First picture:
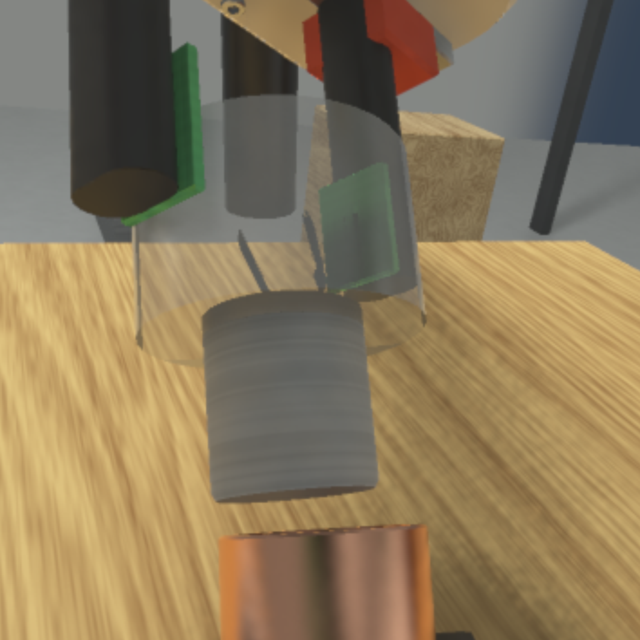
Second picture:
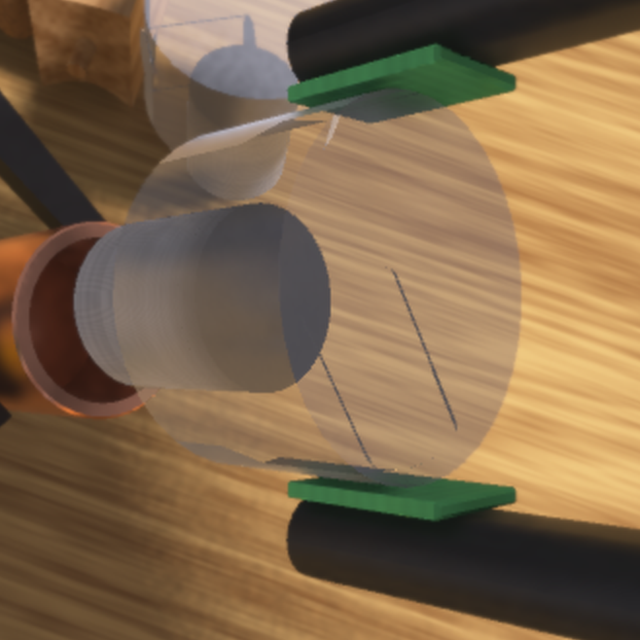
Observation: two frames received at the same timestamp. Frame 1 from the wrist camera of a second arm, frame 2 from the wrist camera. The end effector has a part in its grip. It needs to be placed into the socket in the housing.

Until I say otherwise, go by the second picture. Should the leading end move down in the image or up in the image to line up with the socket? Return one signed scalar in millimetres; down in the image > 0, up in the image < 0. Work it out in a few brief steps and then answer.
Leading end at (140, 305), socket at (105, 320)
Gap along the axis ≈ 5.0 mm
Pushed straight in, it lands at (121, 306)
Its miss has a component of 12.4 px up in the image
Scale that way ≈ 6.81 px/mm
Offset = 12.4 / 6.81 = 1.8 mm
=> 1.8
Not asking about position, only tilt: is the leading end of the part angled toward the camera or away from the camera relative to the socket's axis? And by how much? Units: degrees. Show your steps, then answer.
If it were straight, the part would be seen about 34° from end-on
It's seen about 37° from end-on
Its tail end leans 37 - 34 = 3° away from the camera, so its leading end points toward the camera
=> 3° toward
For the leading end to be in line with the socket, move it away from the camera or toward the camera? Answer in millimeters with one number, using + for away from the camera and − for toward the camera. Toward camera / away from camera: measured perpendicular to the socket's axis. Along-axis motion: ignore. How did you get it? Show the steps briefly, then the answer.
The second picture: leading end at (140, 305), socket at (105, 320)
The first picture: leading end at (296, 495), socket at (323, 529)
Let g be the gap along the axis, d the offset away from the second picture's camera, and s the offset downward in the second picture
s ≈ -1.8 mm
In the second picture it looks 5.2 mm out along the axis: 0.53 g + 0.85 d + 0.01 s = 5.2
In the first picture it looks 5.0 mm out along the axis: 1.0 g + 0.01 d + 0.01 s = 5.0
Solving: g = 5.0 mm, d = 3.0 mm
=> -3.0
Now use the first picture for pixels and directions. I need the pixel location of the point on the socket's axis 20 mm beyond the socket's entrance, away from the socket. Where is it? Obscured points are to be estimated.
(316, 388)
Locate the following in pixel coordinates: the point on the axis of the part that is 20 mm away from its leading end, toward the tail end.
(285, 357)
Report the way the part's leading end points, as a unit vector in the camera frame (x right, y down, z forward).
[0.09, 0.97, -0.21]
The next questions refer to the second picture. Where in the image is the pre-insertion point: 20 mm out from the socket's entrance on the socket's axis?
(187, 316)
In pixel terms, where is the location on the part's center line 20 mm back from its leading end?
(234, 300)
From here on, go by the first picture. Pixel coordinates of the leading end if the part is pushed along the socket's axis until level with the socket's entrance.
(297, 531)
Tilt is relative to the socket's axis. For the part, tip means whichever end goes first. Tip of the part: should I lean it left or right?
Left.
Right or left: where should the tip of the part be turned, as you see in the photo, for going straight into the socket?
left
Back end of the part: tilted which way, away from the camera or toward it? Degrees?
Away from the camera, 2°
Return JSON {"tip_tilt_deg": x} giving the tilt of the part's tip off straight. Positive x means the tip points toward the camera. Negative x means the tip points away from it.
{"tip_tilt_deg": 2}
